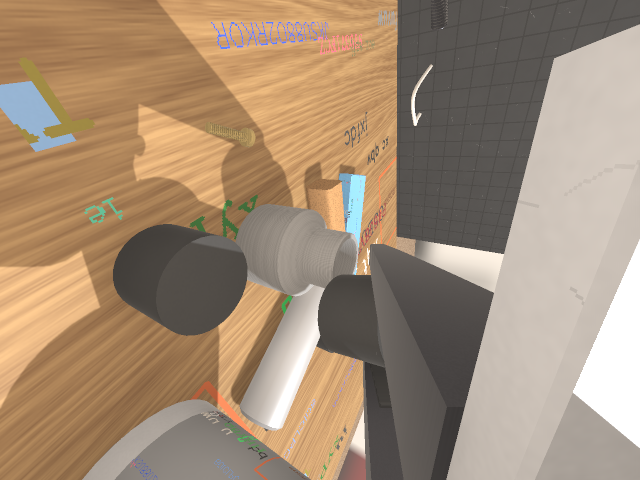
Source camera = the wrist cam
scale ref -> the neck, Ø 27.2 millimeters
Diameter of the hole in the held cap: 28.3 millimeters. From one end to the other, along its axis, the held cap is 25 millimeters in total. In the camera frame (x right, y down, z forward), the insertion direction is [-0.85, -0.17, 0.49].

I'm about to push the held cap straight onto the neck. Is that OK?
Not yet. Swing the held cap's rear end 10° toward the bottom of the picture and 16° to the far side, pivoting on its leading end. Move the held cap 20.9 mm toward the top of the picture and 2.0 mm to the far side. Then guide it straight on.
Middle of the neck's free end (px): (346, 262)
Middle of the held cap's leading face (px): (343, 312)
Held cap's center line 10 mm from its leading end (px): (363, 315)
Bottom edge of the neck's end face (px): (338, 291)
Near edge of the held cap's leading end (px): (317, 310)
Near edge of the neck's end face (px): (335, 256)
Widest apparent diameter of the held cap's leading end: 79 px
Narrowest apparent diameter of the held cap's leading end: 47 px
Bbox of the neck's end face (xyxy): [332, 234, 358, 291]
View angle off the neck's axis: 67°
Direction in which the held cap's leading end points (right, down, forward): [-0.73, 0.07, 0.68]
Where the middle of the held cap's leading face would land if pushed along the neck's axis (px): (332, 308)
